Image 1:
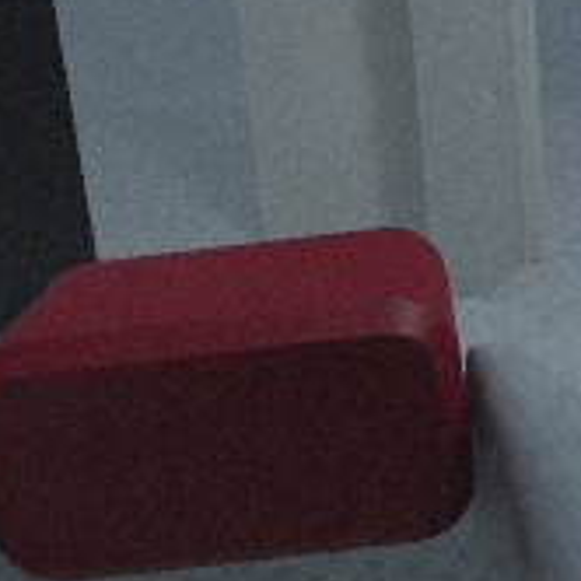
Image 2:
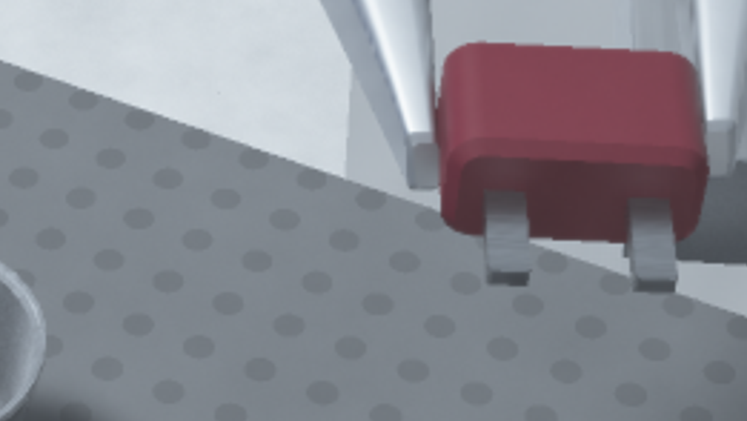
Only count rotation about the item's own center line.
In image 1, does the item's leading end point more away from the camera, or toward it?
away

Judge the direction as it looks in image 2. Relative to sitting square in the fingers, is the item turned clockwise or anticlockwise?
clockwise
